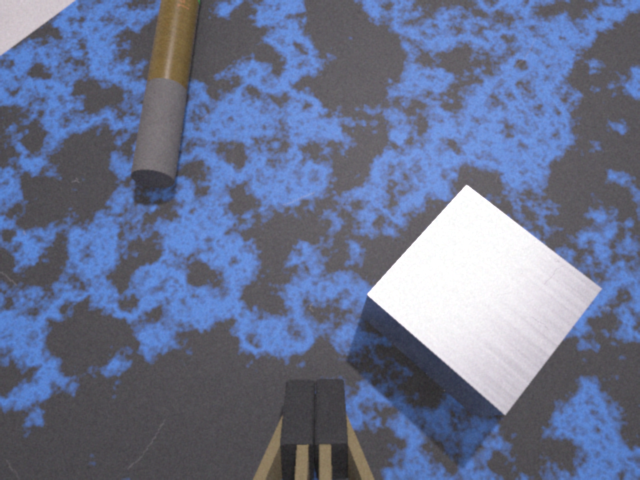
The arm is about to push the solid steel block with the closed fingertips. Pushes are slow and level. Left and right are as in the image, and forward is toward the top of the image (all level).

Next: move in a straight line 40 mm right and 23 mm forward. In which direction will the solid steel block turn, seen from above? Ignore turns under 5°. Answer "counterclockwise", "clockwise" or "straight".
straight

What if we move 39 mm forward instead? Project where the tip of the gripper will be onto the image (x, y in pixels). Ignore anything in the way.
(315, 278)

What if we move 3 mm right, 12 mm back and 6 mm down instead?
(324, 433)

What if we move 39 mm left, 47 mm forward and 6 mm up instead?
(201, 252)
